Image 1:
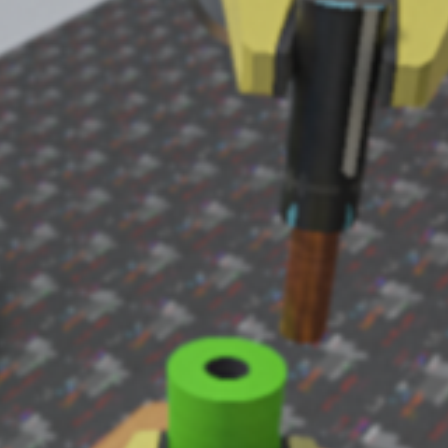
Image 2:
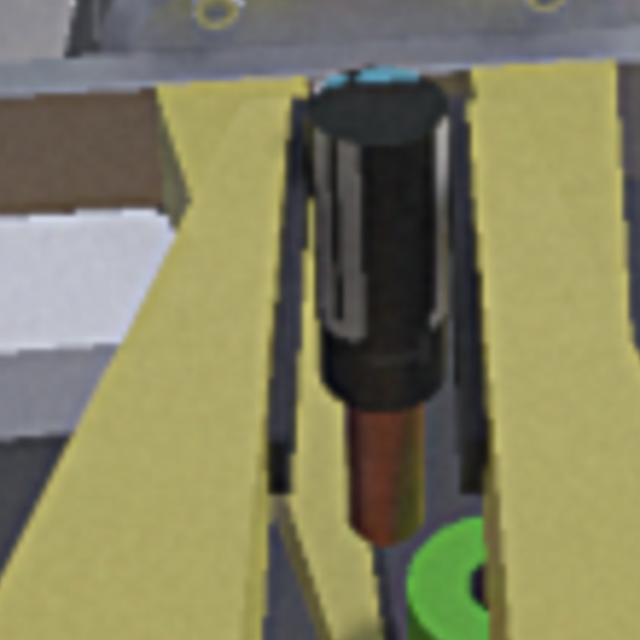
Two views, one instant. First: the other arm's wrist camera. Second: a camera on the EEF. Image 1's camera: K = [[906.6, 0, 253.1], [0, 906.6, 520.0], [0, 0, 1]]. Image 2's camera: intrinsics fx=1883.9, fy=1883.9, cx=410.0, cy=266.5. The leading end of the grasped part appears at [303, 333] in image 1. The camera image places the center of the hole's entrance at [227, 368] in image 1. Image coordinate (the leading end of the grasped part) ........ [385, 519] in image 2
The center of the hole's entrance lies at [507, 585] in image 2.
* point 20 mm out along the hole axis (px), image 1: [233, 208]
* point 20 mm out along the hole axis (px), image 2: [521, 375]
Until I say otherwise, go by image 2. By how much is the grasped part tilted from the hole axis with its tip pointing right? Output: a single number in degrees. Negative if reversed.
1
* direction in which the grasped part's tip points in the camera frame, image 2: [0.01, 0.79, 0.62]
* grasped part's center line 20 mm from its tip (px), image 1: [324, 159]
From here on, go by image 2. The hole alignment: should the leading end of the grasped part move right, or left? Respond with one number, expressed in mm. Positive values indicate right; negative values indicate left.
9
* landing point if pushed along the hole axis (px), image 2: [385, 579]
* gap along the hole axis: 6 mm
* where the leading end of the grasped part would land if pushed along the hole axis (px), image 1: [298, 378]
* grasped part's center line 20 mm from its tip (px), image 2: [381, 299]
